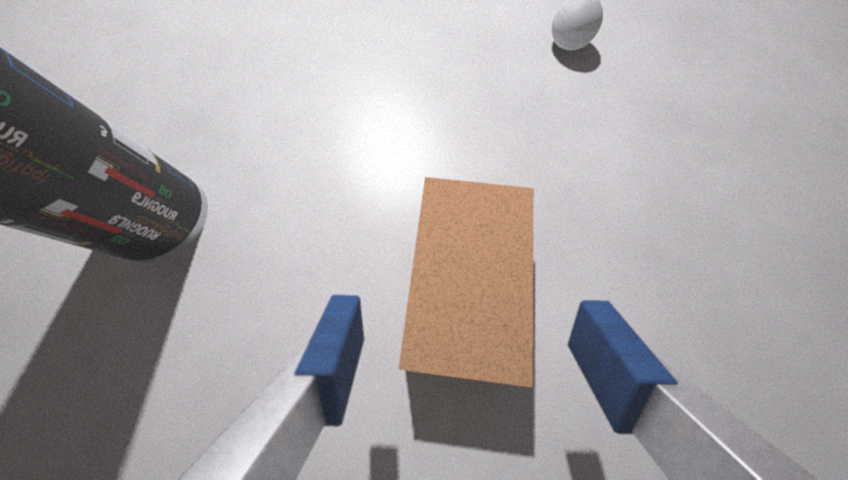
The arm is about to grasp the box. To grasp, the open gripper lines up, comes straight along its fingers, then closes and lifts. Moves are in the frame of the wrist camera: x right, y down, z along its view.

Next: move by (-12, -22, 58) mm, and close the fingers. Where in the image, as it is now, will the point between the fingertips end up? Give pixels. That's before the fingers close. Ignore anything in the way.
(428, 249)

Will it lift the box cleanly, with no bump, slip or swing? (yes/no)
no
